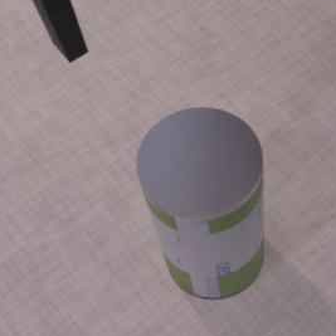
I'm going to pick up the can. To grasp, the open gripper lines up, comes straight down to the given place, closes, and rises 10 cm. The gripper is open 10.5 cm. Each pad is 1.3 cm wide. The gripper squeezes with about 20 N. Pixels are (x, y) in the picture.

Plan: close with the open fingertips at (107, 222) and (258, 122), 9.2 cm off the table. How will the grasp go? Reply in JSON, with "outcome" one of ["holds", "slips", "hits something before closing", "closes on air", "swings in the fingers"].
{"outcome": "holds"}
